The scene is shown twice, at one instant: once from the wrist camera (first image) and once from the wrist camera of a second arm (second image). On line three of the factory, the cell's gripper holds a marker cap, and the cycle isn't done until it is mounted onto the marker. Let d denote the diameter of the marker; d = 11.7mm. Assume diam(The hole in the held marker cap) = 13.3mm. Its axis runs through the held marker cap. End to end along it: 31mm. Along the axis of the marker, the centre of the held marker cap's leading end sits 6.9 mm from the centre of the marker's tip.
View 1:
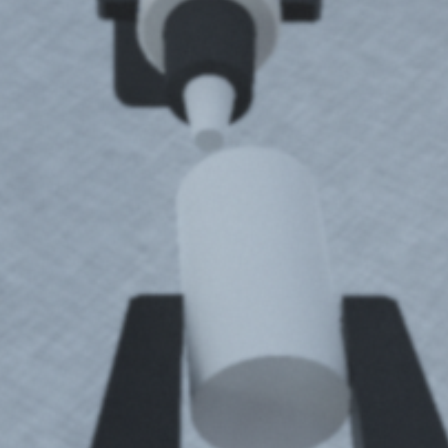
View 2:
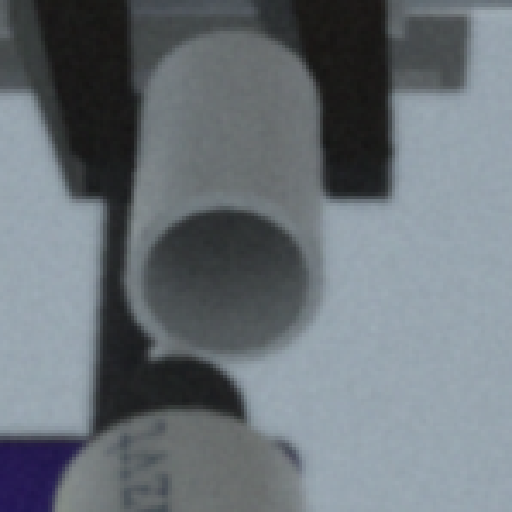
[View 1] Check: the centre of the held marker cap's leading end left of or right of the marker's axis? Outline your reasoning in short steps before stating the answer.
Leading end at [246, 198], marker at [209, 140]
Gap along the axis ≈ 6.9 mm
Pushed straight on, it lands at [245, 158]
Its miss has a component of 36.7 px right
Scale that way ≈ 8.71 px/mm
Offset = 36.7 / 8.71 = 4.2 mm
Answer: right

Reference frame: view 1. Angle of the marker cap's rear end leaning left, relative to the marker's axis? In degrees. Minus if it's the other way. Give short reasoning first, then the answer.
Leading end at [246, 198]
30 mm back along its center line: [270, 402]
If it were straight, that would be at [251, 404]
The difference has a component of 19.0 px right
At about 10.19 px/mm, that's 19.0 / 10.19 = 1.9 mm
Its rear end leans asin(1.9 / 30) = 4° that way, so its leading end points left
Answer: -4

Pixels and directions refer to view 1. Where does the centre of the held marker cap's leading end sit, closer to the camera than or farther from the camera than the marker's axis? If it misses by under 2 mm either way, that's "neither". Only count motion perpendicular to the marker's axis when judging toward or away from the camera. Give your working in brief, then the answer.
Leading end at [246, 198], marker at [209, 140]
Gap along the axis ≈ 6.9 mm
Pushed straight on, it lands at [245, 158]
Its miss has a component of 18.1 px farther from the camera
Scale that way ≈ 6.58 px/mm
Offset = 18.1 / 6.58 = 2.8 mm
Answer: farther
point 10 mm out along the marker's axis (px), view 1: [208, 199]
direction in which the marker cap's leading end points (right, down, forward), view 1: [-0.07, -0.70, 0.71]
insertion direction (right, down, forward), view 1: [-0.01, -0.70, 0.71]
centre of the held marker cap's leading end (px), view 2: [225, 282]
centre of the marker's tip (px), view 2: [173, 357]
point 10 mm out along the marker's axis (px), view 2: [169, 291]
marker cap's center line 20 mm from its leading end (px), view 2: [229, 167]
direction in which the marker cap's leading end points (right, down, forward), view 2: [-0.06, 0.56, -0.83]
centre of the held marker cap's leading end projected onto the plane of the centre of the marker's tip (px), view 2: [229, 327]

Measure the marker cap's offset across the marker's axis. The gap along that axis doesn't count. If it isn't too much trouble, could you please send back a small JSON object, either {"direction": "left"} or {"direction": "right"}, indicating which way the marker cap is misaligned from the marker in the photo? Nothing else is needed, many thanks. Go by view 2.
{"direction": "right"}

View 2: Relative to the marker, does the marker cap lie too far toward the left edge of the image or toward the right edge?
It lies too far toward the right edge.
